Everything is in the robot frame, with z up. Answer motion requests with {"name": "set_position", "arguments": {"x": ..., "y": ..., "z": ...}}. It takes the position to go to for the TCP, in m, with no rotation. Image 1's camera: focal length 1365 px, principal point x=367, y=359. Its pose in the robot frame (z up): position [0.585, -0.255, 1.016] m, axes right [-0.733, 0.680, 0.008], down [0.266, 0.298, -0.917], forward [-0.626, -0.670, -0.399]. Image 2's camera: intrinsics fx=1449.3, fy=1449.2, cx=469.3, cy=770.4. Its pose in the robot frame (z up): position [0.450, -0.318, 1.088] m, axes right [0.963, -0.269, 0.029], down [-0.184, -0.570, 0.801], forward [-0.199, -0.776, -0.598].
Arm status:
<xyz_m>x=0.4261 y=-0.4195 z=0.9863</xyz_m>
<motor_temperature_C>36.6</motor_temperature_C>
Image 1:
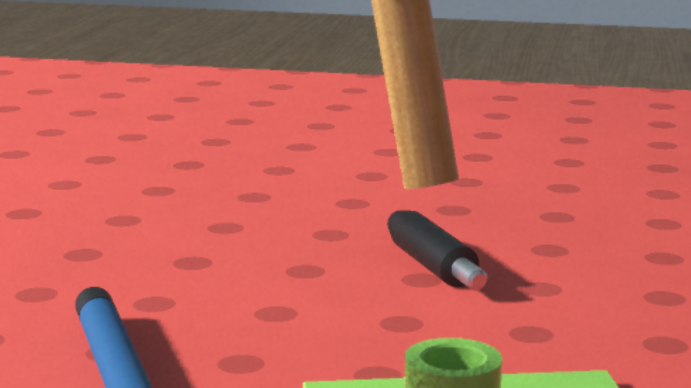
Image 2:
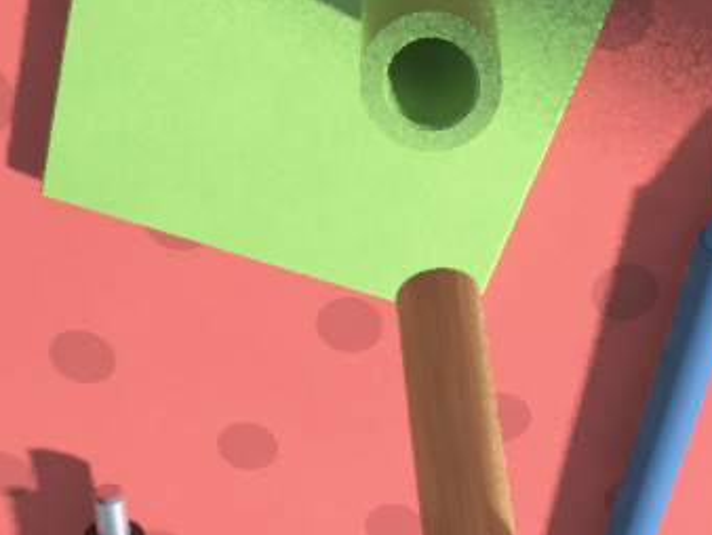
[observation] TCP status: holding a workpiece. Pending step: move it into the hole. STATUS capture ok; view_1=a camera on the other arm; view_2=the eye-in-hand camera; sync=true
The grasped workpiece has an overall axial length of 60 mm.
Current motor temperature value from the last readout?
36.6 C

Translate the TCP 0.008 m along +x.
{"name": "set_position", "arguments": {"x": 0.4341, "y": -0.4195, "z": 0.9863}}

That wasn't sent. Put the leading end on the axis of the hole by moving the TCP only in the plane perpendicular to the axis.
{"name": "set_position", "arguments": {"x": 0.4283, "y": -0.4109, "z": 0.9863}}
